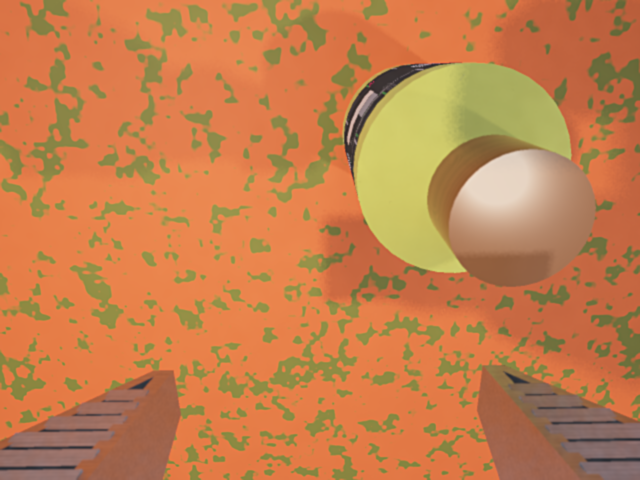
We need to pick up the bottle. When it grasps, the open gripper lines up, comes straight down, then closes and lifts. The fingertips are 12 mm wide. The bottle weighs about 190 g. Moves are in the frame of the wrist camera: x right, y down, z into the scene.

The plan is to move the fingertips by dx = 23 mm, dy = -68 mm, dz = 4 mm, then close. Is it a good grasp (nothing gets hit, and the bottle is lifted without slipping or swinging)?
No

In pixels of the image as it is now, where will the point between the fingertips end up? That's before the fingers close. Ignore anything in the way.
(427, 82)
